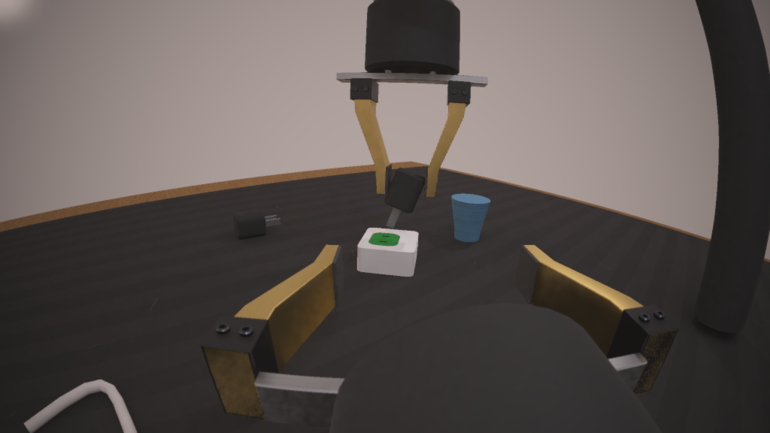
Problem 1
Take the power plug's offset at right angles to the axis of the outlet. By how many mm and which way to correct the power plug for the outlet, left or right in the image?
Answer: 4.4 mm left
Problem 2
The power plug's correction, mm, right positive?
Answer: -4.4 mm
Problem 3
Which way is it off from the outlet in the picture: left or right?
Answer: Right
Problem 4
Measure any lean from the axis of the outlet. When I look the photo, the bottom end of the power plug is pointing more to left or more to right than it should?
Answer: left
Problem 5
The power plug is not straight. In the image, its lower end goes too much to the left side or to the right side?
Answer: left
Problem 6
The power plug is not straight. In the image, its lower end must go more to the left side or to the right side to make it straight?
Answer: right
